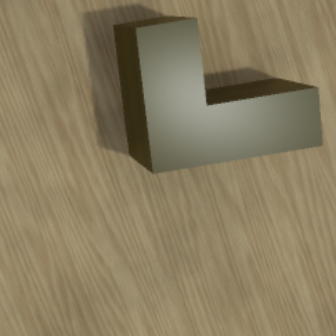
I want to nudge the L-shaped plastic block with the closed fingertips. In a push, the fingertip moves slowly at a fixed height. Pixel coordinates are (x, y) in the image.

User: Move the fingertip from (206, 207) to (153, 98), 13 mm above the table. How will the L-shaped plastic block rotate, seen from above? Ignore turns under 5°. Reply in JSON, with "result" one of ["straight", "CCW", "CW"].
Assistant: {"result": "CW"}

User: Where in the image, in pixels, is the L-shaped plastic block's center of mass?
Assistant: (197, 103)

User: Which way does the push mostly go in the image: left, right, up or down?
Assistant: up
